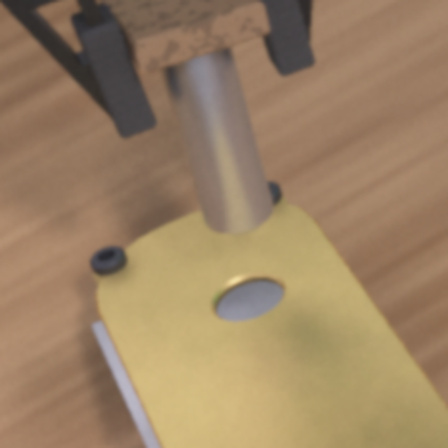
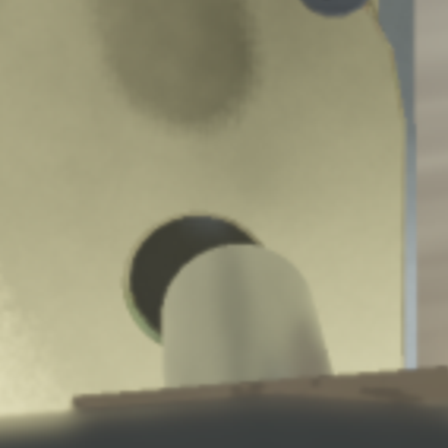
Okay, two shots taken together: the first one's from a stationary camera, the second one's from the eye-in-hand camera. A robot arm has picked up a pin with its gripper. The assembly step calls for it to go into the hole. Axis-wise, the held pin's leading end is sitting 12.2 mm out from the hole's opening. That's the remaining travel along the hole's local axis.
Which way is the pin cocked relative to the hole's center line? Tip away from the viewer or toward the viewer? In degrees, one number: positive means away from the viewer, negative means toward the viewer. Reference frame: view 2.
1
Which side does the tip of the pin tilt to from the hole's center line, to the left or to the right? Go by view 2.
left
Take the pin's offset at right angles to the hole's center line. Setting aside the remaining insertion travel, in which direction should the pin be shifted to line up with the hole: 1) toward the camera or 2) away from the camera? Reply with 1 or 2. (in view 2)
2
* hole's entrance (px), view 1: [248, 296]
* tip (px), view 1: [241, 221]
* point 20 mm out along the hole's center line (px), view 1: [210, 198]
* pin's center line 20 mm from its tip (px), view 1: [211, 113]
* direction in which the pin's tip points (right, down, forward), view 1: [0.13, 0.73, 0.67]
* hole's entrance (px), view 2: [199, 284]
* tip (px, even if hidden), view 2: [237, 309]
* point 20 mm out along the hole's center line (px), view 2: [186, 389]
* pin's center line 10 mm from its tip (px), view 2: [245, 363]
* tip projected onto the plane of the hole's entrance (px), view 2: [241, 252]
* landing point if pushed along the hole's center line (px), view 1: [263, 279]
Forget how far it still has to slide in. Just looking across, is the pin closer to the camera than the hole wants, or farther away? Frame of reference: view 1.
farther away
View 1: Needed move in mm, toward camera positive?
3 mm
